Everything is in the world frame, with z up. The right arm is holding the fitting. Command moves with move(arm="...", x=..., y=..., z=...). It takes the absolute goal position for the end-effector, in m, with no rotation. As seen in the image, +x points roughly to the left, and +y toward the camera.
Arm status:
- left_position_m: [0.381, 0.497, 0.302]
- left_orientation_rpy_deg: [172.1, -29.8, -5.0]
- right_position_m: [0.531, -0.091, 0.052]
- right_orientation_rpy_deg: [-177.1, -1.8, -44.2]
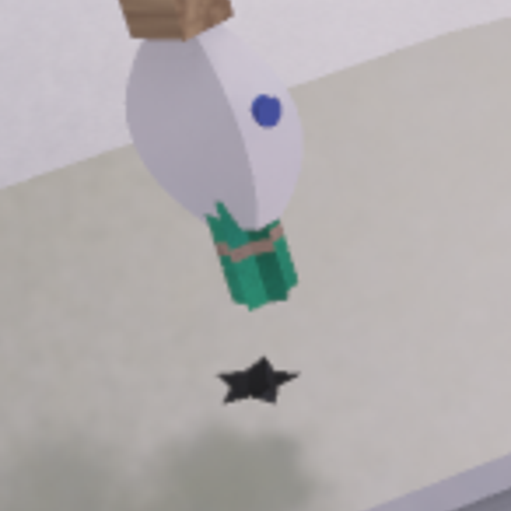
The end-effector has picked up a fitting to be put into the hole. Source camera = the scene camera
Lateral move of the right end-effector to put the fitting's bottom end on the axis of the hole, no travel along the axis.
move(arm="right", x=0.534, y=-0.096, z=0.052)

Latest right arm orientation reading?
[-177.1, -1.8, -44.2]

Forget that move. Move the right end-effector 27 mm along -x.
move(arm="right", x=0.504, y=-0.091, z=0.052)
